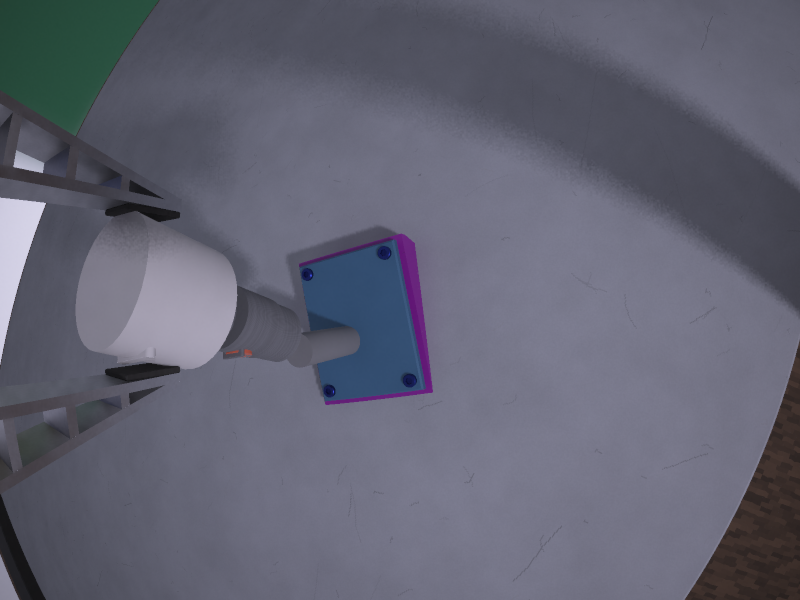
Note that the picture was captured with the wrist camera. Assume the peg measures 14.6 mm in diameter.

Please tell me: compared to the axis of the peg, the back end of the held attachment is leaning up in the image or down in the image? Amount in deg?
15° up
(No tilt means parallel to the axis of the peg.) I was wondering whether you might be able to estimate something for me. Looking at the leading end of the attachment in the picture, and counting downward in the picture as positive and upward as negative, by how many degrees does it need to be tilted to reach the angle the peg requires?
-15°
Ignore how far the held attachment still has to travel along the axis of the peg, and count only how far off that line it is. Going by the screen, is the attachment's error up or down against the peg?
The error is up on the screen.
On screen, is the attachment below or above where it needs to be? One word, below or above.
above
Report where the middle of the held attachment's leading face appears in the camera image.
(279, 334)
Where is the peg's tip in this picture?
(298, 350)
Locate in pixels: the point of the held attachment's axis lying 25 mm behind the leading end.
(236, 321)
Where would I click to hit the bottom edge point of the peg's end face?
(301, 367)
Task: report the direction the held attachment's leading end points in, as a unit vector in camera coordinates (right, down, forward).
[0.37, 0.26, 0.89]
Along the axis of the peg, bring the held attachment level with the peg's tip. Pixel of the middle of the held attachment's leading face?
(297, 331)
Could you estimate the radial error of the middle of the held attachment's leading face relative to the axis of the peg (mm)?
7.8
